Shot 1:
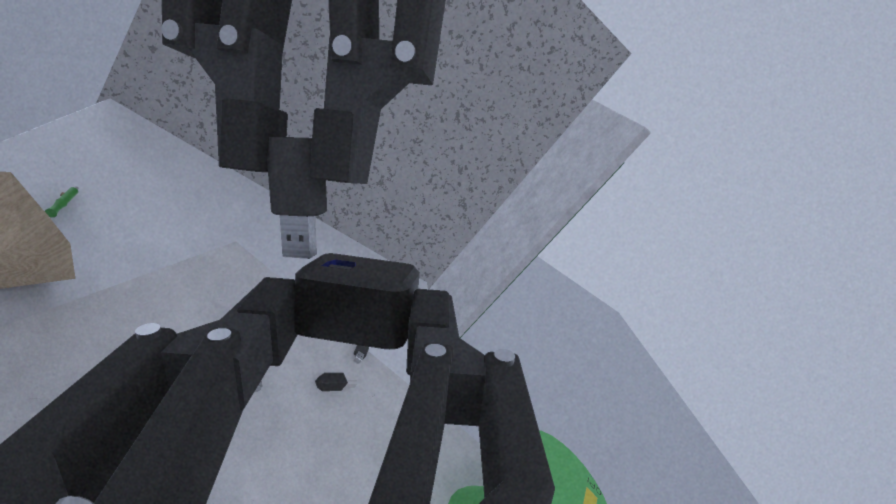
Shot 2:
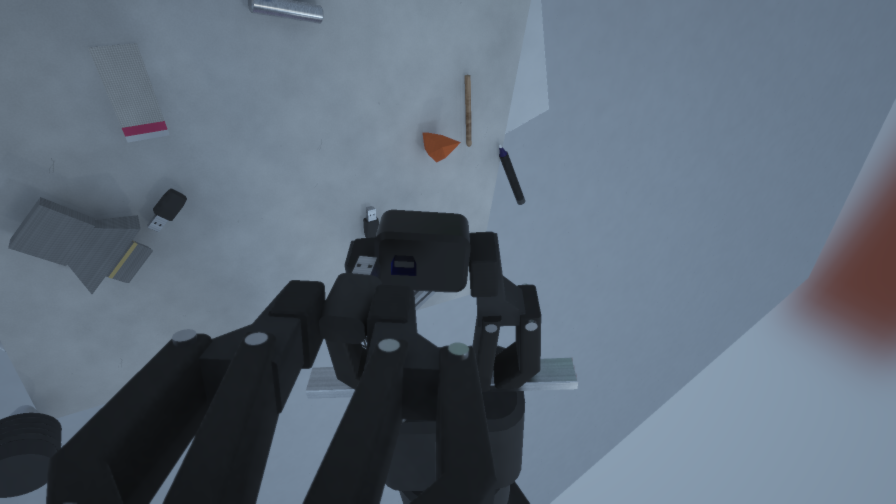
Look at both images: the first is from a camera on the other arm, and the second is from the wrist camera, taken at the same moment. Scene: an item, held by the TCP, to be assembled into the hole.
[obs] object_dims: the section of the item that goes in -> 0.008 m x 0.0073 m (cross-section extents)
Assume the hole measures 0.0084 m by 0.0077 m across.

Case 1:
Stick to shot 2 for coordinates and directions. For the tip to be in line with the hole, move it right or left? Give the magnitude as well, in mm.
right, 11.1 mm
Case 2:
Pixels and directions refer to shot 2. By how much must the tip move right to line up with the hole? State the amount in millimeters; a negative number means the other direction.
+11.1
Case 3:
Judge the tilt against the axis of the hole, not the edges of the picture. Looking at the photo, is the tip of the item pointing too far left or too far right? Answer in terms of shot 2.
It's pointing too far right.
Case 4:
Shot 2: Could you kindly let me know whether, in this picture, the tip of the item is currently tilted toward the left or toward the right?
The tip is tilted toward the right.
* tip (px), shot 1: [302, 254]
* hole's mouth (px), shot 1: [340, 264]
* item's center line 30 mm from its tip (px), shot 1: [295, 145]
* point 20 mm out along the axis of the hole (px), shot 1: [343, 193]
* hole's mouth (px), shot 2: [403, 265]
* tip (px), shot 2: [368, 266]
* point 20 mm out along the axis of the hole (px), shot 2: [398, 302]
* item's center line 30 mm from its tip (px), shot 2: [344, 325]
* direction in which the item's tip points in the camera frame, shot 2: [0.07, -0.52, 0.85]
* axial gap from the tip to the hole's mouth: 1.2 mm
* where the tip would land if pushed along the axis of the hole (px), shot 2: [369, 264]
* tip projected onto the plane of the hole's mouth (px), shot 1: [302, 258]
